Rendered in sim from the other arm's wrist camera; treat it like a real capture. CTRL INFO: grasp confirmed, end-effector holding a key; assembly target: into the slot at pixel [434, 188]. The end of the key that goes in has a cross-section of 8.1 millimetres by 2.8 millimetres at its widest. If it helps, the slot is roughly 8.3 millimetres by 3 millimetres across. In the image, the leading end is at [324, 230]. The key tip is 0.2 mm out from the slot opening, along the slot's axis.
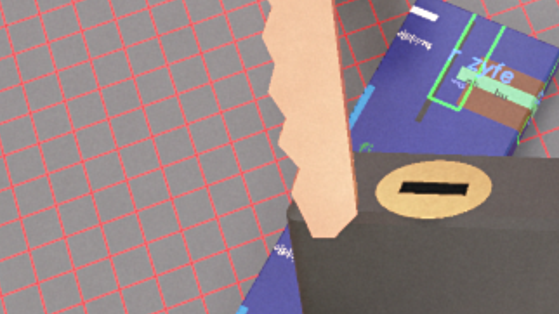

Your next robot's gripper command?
Tilt the key's tail end 3.6° farther from the camera, pivoting on its leading end. Turn it 9.3° clockwise, as seen from its tail end. Move the key 13.2 mm right and 7.6 mm farther from the camera. Then push it straight in.
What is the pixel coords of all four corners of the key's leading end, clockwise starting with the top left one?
[315, 224], [336, 223], [334, 237], [313, 238]
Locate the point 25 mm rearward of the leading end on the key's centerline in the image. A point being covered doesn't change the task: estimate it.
[296, 30]
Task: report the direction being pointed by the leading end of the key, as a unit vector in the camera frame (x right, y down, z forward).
[0.00, 0.79, 0.61]
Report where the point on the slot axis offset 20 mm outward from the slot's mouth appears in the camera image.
[421, 33]
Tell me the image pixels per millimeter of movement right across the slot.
8.3
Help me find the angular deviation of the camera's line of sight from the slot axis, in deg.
60.7°
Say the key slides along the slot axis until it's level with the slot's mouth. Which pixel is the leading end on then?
[325, 232]
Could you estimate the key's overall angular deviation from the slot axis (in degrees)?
3.7°
